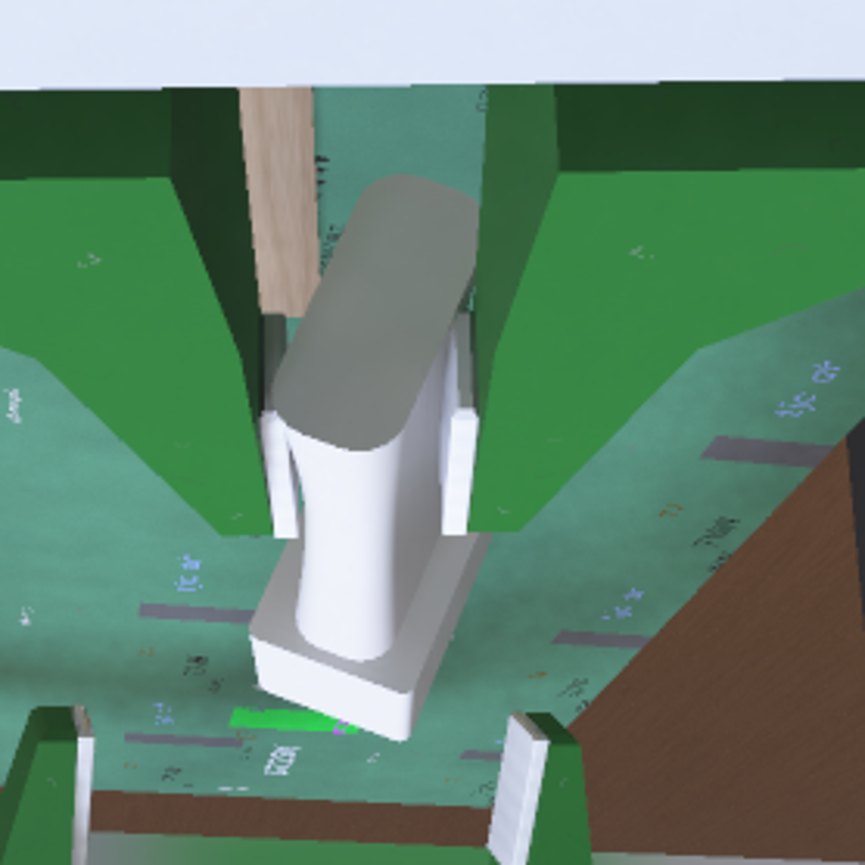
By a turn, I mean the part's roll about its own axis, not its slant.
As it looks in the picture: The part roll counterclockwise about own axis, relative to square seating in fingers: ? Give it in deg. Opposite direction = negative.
-23
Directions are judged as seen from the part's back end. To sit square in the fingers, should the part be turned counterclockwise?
Yes
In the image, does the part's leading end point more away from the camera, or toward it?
Away
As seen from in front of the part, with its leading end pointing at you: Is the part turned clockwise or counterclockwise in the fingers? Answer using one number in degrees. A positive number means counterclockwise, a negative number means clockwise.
23
